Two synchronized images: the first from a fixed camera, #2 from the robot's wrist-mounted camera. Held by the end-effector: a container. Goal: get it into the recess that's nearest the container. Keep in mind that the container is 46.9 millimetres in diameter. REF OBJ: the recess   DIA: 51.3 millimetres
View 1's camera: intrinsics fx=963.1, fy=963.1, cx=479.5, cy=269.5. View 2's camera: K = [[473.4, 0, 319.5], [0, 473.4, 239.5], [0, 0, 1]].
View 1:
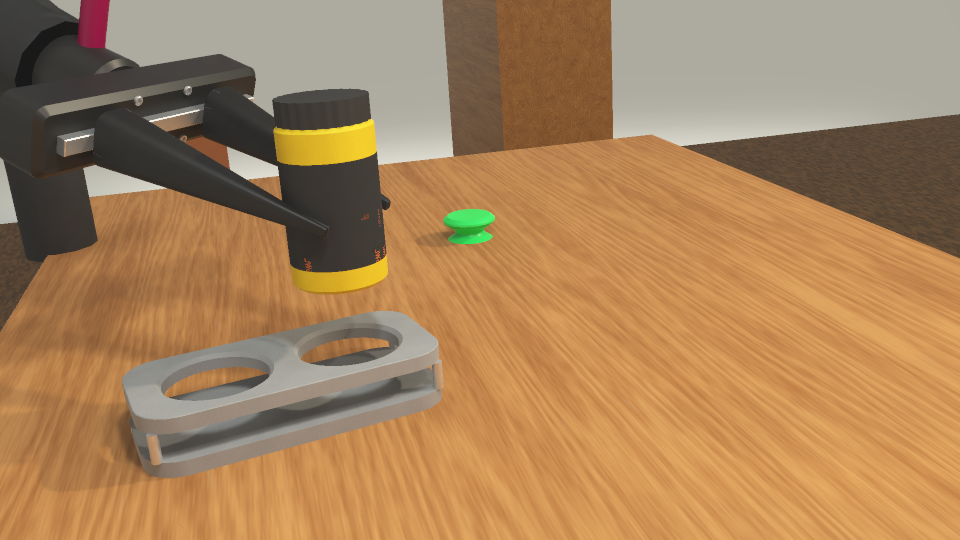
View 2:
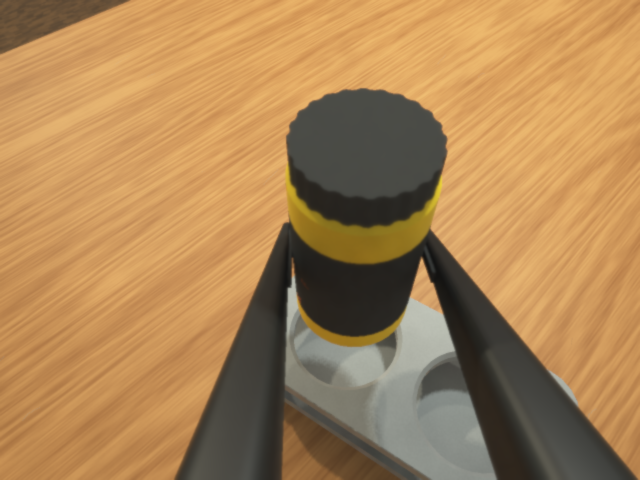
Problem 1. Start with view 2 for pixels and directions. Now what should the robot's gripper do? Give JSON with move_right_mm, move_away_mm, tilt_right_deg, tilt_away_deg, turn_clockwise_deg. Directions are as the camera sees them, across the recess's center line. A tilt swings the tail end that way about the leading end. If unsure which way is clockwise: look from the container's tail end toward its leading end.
{"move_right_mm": -1.0, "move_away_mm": -1.0, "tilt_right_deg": 0, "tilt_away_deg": 0, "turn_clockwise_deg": 0}
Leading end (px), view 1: (340, 279)
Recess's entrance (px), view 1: (348, 343)
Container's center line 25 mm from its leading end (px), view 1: (335, 231)
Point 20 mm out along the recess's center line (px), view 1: (344, 306)
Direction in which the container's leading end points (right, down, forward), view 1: [0.06, 0.95, 0.31]
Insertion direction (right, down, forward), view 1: [0.06, 0.95, 0.32]
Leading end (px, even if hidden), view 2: (351, 297)
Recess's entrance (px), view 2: (345, 334)
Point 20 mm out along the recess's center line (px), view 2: (347, 315)
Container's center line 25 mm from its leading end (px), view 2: (354, 266)
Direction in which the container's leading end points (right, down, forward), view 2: [0.01, 0.59, 0.81]
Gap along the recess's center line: 34.6 mm
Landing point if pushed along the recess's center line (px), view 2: (348, 332)
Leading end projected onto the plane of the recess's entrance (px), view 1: (348, 344)
